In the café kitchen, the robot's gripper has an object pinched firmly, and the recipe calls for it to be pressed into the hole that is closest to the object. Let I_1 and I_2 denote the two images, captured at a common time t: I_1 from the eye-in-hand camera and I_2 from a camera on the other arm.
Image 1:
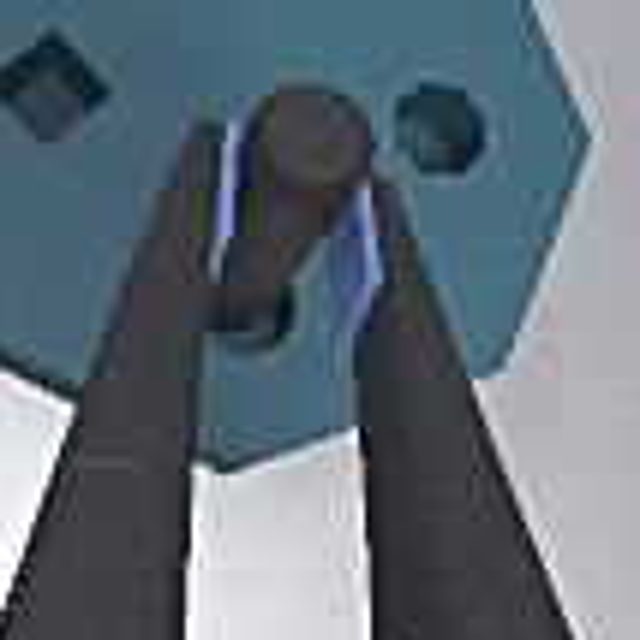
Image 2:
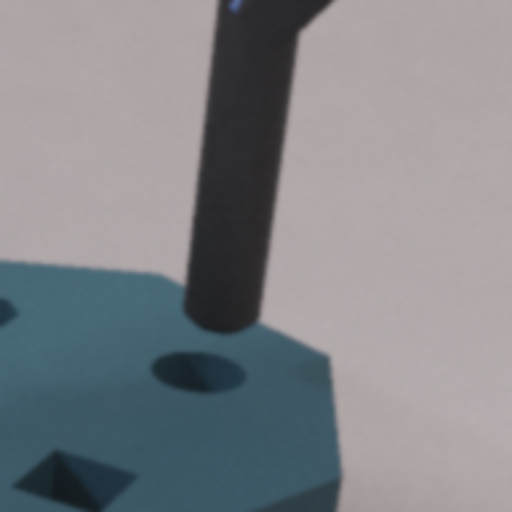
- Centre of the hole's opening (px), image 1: (244, 304)
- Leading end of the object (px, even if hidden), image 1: (225, 293)
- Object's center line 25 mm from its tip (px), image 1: (250, 250)
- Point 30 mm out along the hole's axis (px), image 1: (286, 259)
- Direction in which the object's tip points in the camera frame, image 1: [-0.15, 0.34, 0.93]
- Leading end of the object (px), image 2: (220, 321)
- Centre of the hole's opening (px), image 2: (198, 371)
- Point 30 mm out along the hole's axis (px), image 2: (218, 190)
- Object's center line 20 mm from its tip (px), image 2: (235, 199)
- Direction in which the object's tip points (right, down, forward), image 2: [-0.01, 0.87, 0.49]
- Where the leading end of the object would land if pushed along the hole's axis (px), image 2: (212, 383)
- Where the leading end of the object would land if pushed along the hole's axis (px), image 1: (213, 307)

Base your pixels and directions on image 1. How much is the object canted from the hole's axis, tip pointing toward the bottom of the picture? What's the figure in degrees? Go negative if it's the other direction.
1

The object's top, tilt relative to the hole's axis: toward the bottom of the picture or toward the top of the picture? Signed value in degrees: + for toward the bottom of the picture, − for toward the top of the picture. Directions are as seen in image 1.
-1

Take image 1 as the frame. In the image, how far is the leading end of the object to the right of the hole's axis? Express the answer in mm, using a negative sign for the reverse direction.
-4.3

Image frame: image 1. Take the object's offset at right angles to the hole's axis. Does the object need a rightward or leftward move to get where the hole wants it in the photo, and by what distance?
Rightward, 4.3 mm

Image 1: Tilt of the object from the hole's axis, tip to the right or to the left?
Right

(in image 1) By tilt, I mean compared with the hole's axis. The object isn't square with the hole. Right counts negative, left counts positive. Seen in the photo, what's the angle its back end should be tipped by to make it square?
-2°

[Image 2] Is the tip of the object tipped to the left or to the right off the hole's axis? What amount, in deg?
1° left

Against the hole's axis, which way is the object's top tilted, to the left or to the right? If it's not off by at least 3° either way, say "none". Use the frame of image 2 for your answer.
none
